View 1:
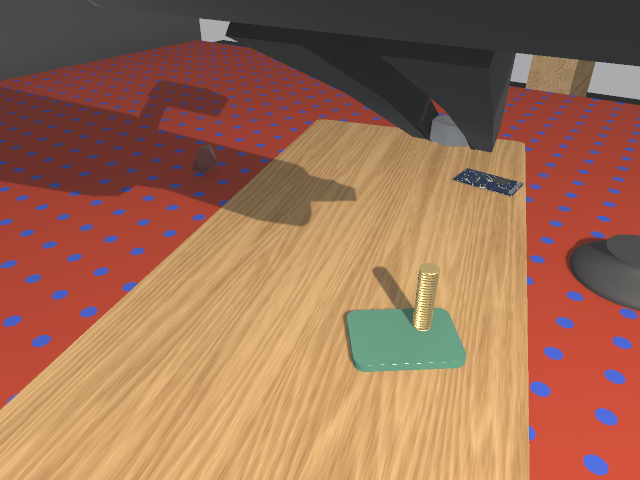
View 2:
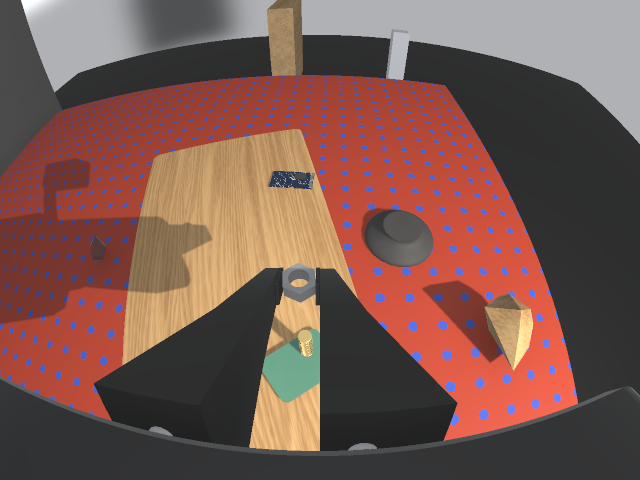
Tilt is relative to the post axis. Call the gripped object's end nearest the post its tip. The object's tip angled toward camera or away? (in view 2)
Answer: toward

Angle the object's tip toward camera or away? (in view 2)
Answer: away

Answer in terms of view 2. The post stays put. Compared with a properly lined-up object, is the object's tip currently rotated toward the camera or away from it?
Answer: The tip is rotated 3.6° toward the camera.

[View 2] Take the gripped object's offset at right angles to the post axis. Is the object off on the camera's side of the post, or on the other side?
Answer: the other side

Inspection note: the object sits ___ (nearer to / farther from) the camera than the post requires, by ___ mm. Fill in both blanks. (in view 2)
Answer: Farther from, 3.4 mm

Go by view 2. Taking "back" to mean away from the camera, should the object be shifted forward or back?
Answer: forward
